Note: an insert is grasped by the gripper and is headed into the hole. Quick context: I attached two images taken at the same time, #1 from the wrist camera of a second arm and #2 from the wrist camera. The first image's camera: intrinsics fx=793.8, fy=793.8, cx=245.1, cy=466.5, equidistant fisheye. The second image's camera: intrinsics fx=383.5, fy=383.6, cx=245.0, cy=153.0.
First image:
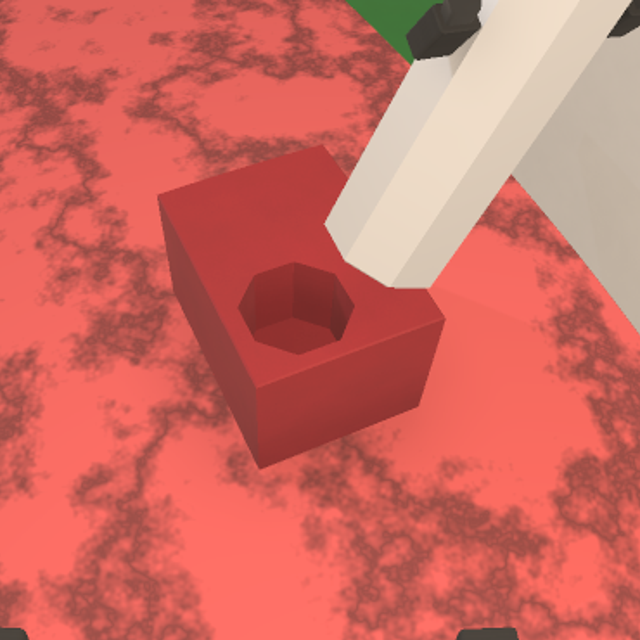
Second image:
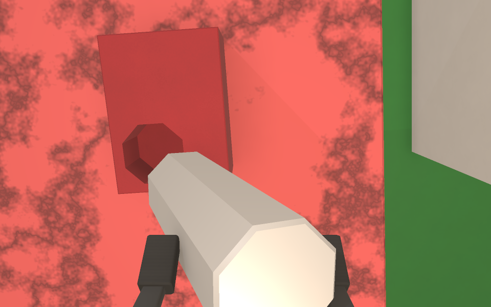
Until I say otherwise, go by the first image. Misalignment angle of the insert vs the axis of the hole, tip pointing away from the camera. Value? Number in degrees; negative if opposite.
-11
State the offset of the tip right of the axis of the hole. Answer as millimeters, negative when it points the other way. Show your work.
Tip at (382, 246), hole at (296, 306)
Gap along the axis ≈ 34.4 mm
Pushed straight in, it lands at (371, 312)
Its miss has a component of 75.4 px right
Scale that way ≈ 2.94 px/mm
Offset = 75.4 / 2.94 = 25.6 mm
Answer: 25.6
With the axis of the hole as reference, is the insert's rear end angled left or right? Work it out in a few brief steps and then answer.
Tip at (382, 246)
50 mm back along its center line: (461, 119)
If it were straight, that would be at (401, 121)
The difference has a component of 63.0 px right
At about 3.78 px/mm, that's 63.0 / 3.78 = 16.7 mm
Its rear end leans asin(16.7 / 50) = 20° that way, so its tip points left
Answer: right
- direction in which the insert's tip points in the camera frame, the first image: [-0.32, 0.52, 0.79]
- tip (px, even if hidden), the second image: (183, 186)
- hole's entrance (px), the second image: (153, 153)
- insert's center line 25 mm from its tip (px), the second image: (195, 198)
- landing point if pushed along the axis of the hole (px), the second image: (191, 171)
